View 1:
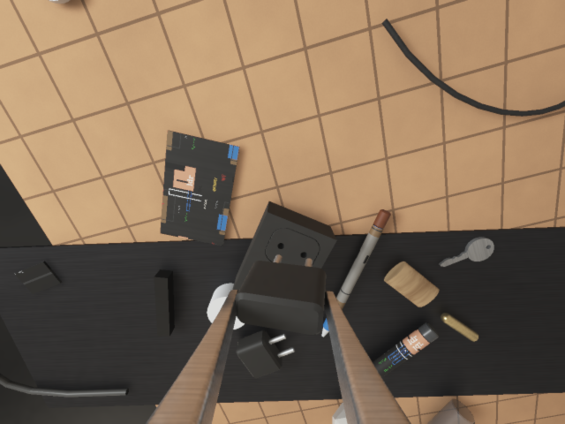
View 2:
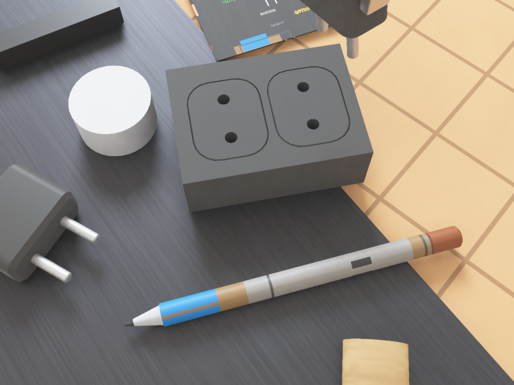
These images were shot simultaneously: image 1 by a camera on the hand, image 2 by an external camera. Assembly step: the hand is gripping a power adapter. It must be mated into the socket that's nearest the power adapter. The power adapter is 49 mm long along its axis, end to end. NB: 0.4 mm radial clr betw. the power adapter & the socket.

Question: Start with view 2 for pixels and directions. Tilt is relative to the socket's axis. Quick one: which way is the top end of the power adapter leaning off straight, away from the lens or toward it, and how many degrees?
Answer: Away from the lens, 7°

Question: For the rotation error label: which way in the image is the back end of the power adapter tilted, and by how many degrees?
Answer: Left, 10°

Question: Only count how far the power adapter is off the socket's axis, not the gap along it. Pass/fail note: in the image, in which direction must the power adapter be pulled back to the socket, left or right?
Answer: Left

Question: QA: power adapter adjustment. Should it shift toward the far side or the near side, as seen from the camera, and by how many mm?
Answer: Near side, 8.3 mm

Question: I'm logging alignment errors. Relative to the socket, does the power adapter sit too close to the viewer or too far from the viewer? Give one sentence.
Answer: It sits too far from the viewer.

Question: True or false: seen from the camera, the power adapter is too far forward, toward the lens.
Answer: False

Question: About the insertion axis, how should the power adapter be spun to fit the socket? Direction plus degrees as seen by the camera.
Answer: CW 23°

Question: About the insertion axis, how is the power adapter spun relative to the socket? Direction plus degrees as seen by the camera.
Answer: CCW 23°

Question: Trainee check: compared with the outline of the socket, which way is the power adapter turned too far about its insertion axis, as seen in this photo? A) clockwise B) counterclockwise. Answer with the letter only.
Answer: B
